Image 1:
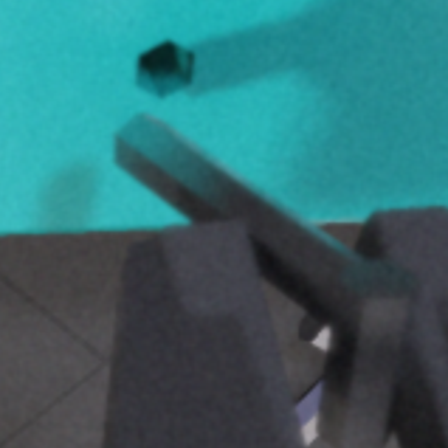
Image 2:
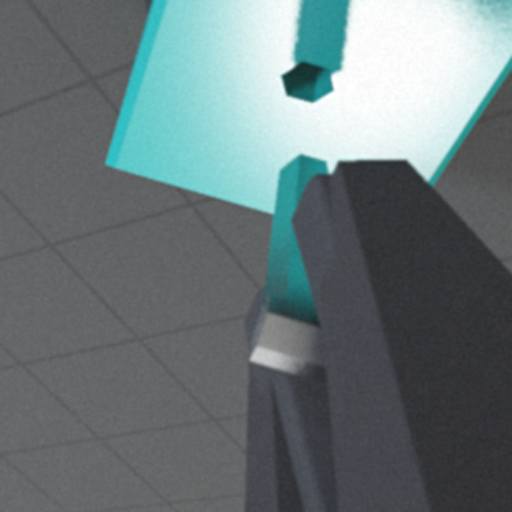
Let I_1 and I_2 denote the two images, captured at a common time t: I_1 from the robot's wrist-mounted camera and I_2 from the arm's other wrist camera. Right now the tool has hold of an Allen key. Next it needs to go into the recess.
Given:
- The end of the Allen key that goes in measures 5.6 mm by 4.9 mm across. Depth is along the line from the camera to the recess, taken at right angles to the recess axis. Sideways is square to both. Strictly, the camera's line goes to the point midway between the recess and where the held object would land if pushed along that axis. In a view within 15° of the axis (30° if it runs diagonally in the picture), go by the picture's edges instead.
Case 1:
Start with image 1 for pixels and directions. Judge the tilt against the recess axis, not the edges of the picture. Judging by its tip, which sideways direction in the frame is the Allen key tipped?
Left

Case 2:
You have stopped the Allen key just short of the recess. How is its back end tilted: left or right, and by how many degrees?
Right, 20°

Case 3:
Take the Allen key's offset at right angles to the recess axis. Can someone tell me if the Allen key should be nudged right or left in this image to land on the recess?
It should be nudged right.

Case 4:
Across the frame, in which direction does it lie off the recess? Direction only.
left
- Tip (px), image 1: (135, 139)
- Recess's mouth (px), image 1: (164, 69)
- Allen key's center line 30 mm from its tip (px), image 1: (369, 310)
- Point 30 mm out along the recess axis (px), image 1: (256, 252)
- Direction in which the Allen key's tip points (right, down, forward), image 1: [-0.45, -0.48, 0.75]
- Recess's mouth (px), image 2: (307, 83)
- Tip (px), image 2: (305, 176)
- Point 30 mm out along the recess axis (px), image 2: (272, 308)
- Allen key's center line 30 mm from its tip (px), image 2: (293, 334)
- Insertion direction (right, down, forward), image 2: [0.24, -0.78, 0.58]
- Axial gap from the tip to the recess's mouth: 8.8 mm
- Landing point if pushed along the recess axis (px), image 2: (314, 117)
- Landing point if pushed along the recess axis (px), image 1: (116, 93)

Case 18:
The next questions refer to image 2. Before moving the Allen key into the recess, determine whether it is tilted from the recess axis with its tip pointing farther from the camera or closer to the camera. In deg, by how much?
Farther, 21°

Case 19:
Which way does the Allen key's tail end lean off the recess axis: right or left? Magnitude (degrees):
Right, 1°
